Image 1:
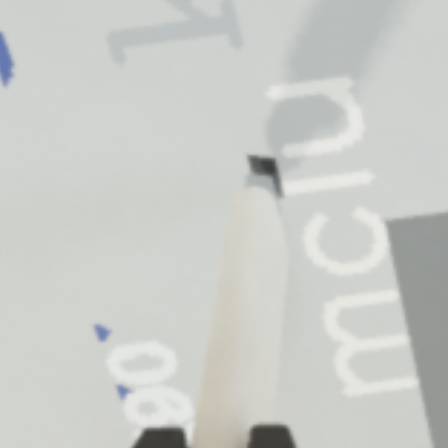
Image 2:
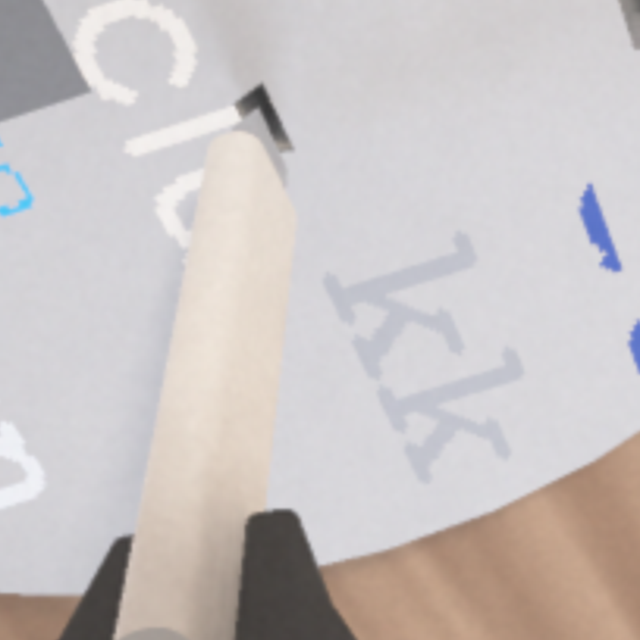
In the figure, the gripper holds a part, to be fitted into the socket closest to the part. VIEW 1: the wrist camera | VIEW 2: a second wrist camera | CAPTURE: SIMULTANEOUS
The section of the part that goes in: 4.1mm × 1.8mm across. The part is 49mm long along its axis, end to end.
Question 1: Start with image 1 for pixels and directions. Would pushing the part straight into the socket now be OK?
Yes. It's lined up and straight, so push it straight in.
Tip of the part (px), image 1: [264, 195]
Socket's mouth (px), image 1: [266, 179]
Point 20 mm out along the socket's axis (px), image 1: [248, 310]
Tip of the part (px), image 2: [259, 142]
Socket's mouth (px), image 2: [262, 122]
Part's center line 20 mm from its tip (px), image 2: [233, 319]
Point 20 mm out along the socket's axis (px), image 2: [238, 291]
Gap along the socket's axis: 3 mm
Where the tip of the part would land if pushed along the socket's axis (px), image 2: [262, 122]
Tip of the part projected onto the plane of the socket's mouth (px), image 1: [267, 179]
